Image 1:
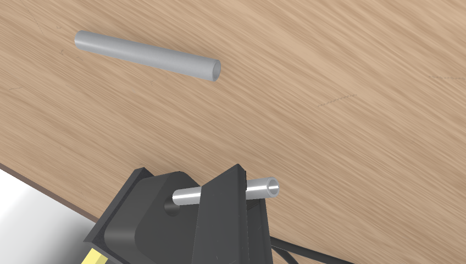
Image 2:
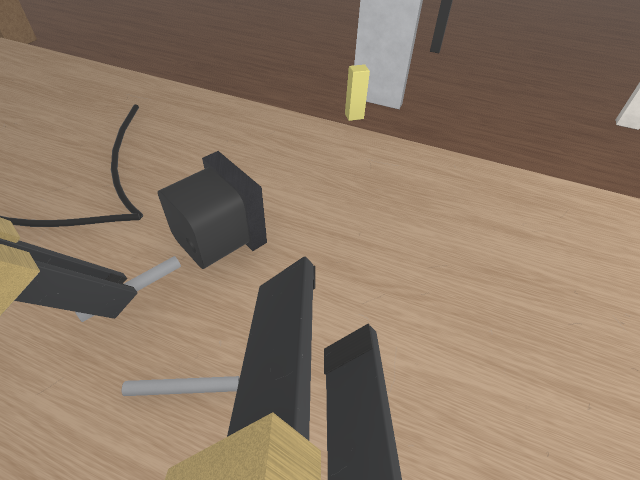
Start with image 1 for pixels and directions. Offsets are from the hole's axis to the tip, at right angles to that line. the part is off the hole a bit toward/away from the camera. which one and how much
toward, 5.8 mm
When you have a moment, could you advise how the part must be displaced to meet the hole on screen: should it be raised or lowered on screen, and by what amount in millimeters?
Lowered, 4.5 mm
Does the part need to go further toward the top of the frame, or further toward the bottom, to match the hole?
Further toward the bottom
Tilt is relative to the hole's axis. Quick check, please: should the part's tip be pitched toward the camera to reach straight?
No
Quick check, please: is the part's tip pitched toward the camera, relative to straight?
Yes
